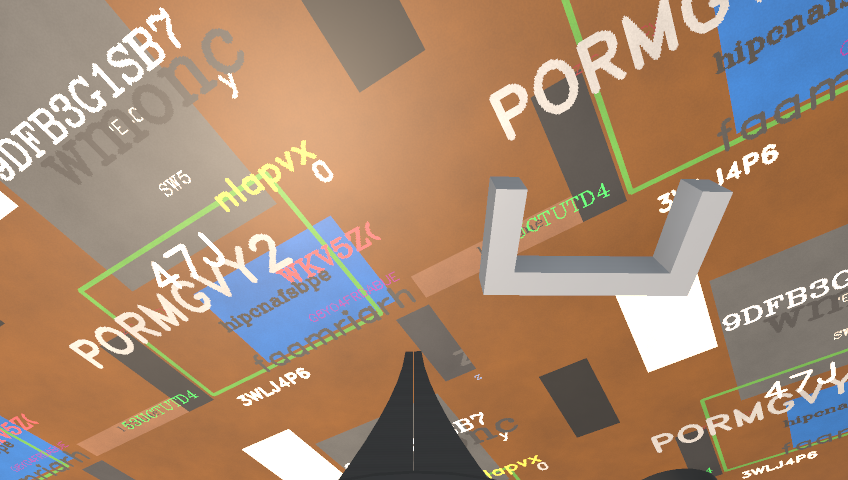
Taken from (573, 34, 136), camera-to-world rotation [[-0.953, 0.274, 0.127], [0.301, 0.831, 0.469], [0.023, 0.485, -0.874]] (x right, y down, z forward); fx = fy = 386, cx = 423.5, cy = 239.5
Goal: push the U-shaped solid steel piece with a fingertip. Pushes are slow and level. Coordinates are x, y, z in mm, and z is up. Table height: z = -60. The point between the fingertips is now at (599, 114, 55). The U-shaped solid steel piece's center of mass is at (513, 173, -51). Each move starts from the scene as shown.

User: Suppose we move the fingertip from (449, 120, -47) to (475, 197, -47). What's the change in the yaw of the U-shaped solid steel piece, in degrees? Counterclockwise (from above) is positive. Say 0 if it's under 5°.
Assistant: -32

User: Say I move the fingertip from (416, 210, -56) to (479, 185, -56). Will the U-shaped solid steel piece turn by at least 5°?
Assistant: No

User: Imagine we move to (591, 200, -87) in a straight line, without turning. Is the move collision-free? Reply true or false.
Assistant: false

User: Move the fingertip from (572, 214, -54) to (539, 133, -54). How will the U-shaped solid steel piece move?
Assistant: It slides, and turns clockwise by about 35° (seen from above).

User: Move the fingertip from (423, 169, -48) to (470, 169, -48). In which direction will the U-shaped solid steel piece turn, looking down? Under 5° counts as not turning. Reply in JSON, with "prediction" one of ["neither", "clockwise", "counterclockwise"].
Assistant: {"prediction": "neither"}

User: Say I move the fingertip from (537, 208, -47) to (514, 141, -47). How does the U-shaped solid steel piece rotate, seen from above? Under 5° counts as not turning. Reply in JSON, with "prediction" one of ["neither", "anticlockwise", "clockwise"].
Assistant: {"prediction": "clockwise"}

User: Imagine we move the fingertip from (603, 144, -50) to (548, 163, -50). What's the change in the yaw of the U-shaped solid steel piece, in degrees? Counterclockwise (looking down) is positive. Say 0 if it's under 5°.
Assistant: 0

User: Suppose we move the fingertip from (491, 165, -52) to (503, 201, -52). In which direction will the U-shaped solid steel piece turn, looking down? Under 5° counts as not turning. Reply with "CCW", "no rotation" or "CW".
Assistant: CW
